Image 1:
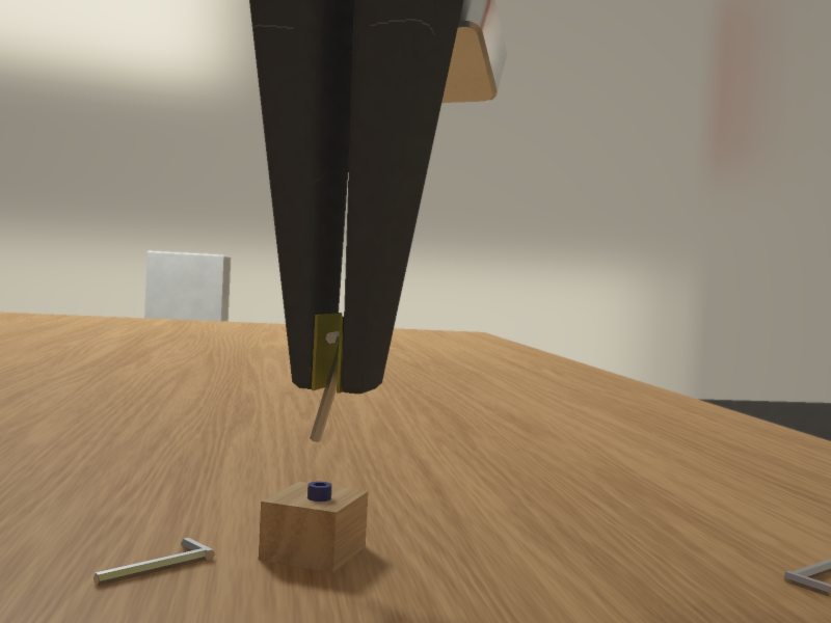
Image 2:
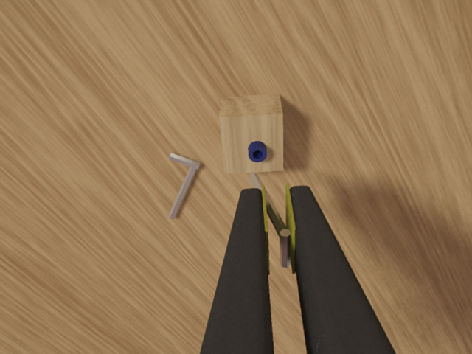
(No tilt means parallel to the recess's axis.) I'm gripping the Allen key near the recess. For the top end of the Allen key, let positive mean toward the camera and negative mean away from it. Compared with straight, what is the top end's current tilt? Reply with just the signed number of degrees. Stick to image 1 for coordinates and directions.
6
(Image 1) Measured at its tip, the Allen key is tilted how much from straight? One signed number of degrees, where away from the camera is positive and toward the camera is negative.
+6°
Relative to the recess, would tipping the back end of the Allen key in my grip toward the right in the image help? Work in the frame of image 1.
No
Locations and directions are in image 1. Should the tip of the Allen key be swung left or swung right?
It should be swung right.
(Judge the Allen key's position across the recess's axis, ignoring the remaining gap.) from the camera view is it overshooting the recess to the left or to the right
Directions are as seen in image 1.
to the left
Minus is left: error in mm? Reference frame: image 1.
-1.9 mm
